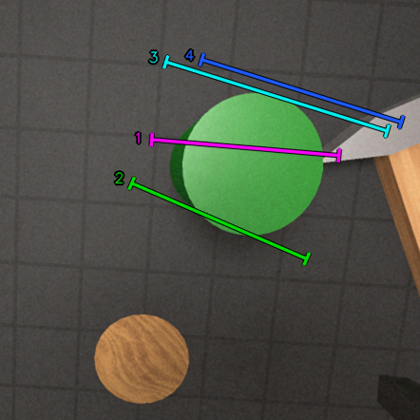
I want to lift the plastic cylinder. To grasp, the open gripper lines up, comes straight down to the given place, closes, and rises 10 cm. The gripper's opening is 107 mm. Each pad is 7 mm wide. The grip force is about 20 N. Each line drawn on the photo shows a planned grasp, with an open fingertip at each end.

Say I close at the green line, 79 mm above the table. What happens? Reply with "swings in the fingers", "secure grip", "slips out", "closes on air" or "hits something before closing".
slips out
